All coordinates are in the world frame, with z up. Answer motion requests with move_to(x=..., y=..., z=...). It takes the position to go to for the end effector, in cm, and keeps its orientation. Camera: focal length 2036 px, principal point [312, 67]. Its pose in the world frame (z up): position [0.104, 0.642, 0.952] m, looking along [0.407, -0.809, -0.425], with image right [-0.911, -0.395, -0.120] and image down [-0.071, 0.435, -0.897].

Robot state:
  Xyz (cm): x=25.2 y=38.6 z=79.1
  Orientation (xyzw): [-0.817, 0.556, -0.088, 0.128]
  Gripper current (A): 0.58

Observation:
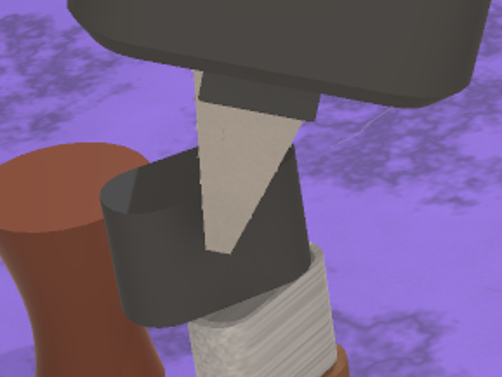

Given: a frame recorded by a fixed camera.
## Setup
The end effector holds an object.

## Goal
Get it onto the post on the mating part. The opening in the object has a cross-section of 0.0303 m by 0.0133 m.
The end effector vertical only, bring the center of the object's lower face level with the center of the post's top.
move_to(x=25.2, y=38.6, z=79.0)

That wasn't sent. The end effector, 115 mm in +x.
move_to(x=36.7, y=38.6, z=79.1)
